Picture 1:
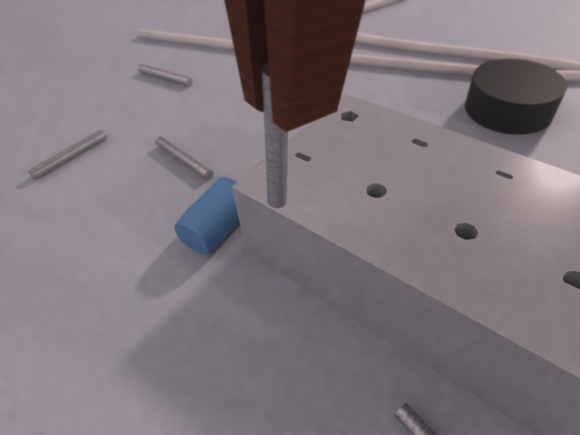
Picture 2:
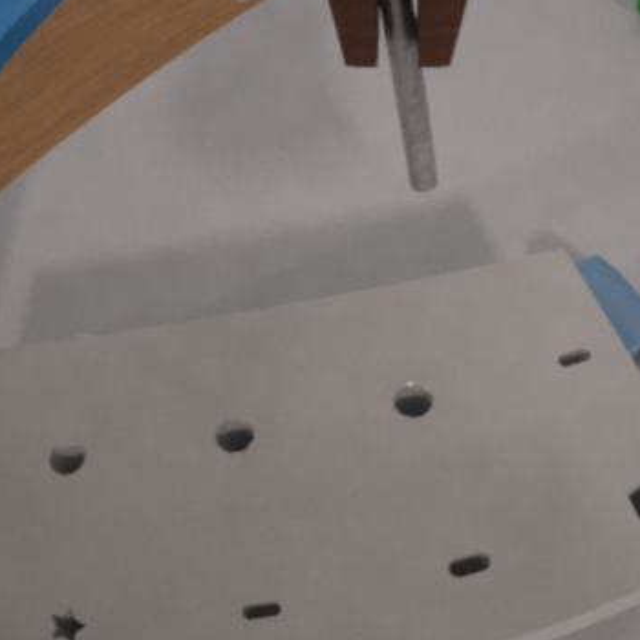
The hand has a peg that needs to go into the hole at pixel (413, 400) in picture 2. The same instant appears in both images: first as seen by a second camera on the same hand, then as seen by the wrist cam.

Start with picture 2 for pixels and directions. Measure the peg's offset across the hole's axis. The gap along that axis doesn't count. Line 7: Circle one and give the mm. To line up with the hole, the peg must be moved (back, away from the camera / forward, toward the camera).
Forward, toward the camera, 31.0 mm

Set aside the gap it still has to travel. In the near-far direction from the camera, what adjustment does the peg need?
Move it nearer the camera.

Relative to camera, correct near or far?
Near

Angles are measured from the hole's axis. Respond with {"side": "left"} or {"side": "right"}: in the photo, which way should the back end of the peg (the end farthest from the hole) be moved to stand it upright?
{"side": "right"}
